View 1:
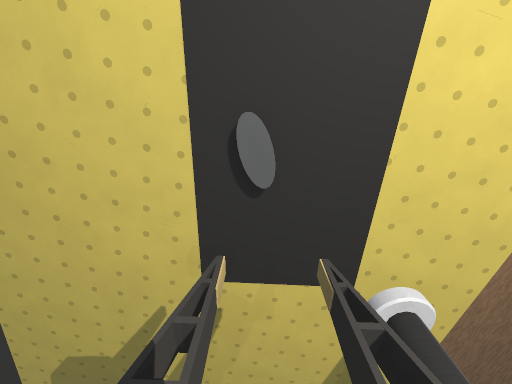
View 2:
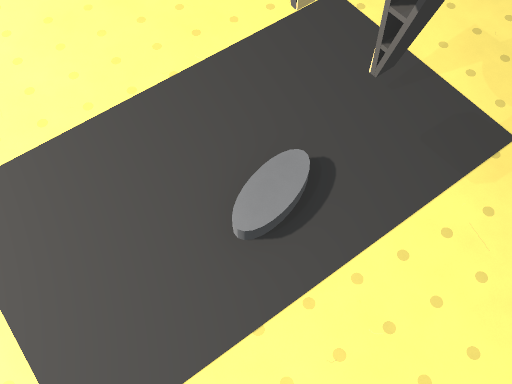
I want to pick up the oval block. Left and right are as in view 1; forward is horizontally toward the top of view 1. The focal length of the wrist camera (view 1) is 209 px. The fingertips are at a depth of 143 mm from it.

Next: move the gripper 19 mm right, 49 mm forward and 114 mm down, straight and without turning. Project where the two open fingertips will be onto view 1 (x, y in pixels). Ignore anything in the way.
[257, 158] and [314, 159]

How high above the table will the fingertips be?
-2 mm

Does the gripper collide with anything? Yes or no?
Yes

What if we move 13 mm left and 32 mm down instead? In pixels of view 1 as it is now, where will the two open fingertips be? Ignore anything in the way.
[216, 237] and [292, 239]

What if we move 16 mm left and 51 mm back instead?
[207, 317] and [289, 319]

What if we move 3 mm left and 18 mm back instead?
[222, 285] and [311, 287]

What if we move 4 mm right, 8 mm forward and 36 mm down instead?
[236, 226] and [312, 229]
